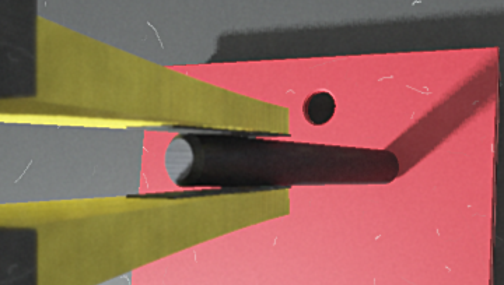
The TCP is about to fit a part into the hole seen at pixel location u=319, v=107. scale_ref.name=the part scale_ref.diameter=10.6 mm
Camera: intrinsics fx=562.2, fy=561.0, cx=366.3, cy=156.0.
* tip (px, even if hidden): (385, 167)
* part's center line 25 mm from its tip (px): (340, 165)
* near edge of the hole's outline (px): (333, 111)
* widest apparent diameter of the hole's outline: 34 px
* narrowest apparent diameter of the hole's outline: 30 px
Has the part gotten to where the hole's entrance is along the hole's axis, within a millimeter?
yes
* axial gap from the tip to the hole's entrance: 1 mm
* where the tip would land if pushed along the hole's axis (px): (386, 167)
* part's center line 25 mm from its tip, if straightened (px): (353, 159)
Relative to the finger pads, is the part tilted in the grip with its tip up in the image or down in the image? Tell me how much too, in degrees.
2° down
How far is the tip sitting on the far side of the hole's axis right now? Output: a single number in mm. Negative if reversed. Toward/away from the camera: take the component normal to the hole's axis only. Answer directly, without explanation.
-29
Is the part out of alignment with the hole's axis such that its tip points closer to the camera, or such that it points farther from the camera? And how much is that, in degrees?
7° closer
